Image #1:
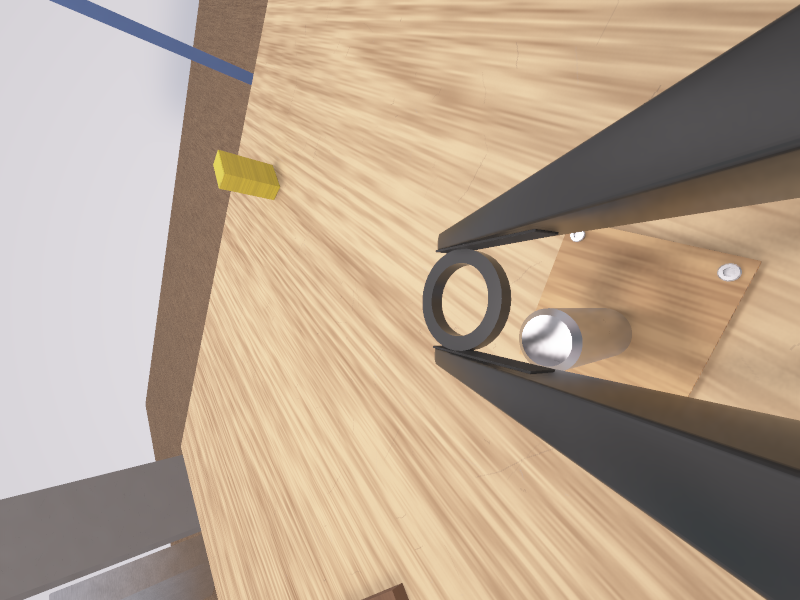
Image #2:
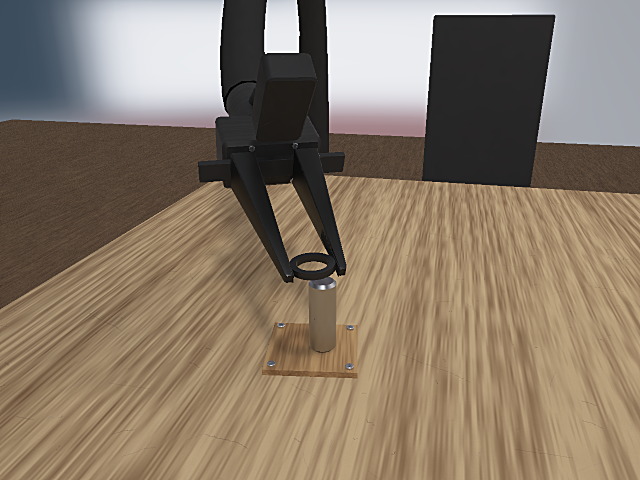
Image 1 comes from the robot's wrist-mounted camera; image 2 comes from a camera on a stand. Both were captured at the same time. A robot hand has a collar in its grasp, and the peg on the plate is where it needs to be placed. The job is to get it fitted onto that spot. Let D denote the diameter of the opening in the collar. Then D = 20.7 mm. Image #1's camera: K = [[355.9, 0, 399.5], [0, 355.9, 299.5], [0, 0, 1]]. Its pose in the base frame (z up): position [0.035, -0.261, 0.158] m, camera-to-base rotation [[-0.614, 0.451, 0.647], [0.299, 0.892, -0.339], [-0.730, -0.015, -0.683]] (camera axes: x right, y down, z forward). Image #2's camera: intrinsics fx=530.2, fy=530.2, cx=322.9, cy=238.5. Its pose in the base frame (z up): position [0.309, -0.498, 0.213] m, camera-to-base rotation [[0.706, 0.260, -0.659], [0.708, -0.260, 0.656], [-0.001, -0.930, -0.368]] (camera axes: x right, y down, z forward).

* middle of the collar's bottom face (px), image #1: (468, 300)
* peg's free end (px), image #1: (545, 340)
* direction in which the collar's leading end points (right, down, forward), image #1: [0.76, 0.06, 0.64]
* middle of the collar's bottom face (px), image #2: (312, 269)
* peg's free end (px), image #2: (322, 280)
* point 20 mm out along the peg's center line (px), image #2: (322, 253)
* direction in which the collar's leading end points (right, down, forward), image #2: [0.03, 0.90, 0.42]
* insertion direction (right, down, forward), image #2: [0.00, 0.93, 0.37]
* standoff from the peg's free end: 16.7 mm
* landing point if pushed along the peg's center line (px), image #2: (312, 293)
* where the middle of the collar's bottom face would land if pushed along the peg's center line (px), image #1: (499, 301)

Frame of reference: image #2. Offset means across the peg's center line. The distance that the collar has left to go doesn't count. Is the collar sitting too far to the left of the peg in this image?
Yes

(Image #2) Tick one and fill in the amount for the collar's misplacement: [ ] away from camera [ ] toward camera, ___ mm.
Toward camera, 18.1 mm

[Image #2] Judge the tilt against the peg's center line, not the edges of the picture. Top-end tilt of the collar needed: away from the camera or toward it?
The top end needs tilting 4° away from the camera.

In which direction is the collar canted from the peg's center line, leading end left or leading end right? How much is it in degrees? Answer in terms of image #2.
2° right

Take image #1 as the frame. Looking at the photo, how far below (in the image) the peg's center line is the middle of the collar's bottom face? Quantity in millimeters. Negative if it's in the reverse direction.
-12.8

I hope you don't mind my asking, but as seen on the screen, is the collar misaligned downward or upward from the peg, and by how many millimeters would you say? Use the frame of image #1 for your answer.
Upward, 12.8 mm

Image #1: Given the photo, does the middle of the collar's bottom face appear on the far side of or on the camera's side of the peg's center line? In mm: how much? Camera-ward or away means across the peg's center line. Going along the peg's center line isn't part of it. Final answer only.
14.4 mm to the far side

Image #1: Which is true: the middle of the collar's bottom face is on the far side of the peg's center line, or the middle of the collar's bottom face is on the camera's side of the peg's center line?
far side
